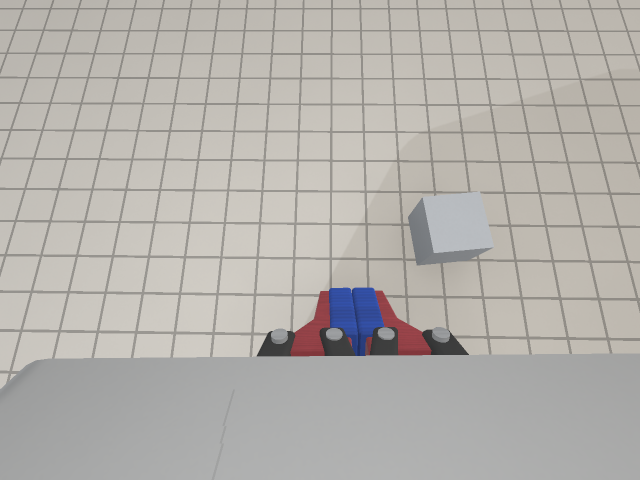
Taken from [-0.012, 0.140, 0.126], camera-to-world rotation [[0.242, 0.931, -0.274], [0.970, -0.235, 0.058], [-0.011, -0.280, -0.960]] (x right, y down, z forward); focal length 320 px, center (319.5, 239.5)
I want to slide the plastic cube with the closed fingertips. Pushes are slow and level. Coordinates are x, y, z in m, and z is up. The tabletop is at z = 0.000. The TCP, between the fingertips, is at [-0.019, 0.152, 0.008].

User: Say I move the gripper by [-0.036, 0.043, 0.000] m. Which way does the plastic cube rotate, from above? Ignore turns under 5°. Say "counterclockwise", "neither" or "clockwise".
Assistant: clockwise
